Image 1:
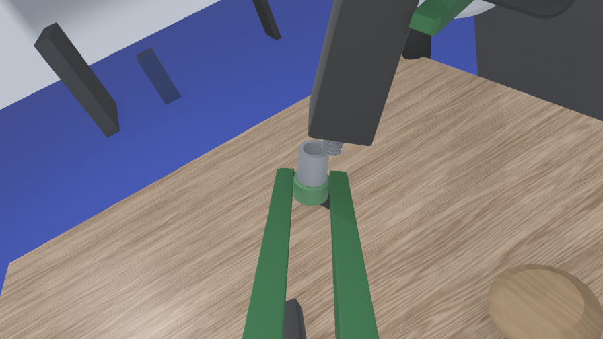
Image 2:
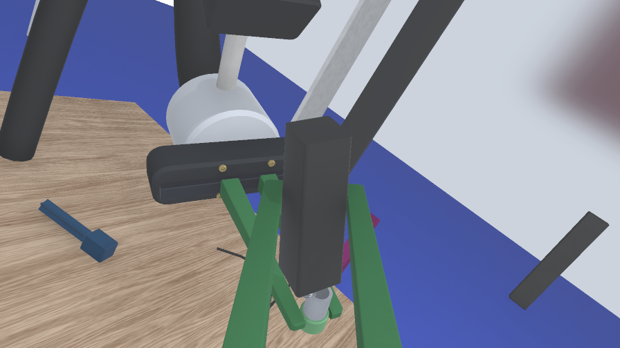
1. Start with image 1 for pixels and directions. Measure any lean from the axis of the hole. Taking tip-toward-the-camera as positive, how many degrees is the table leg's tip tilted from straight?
-5 degrees

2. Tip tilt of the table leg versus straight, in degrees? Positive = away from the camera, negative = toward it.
+5°

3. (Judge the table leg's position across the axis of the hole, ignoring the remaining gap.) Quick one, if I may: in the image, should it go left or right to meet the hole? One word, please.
left

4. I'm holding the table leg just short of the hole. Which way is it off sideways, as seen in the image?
Right.

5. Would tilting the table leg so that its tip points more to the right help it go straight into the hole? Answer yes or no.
yes

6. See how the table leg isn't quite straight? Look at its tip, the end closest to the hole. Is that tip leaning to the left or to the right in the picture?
Left
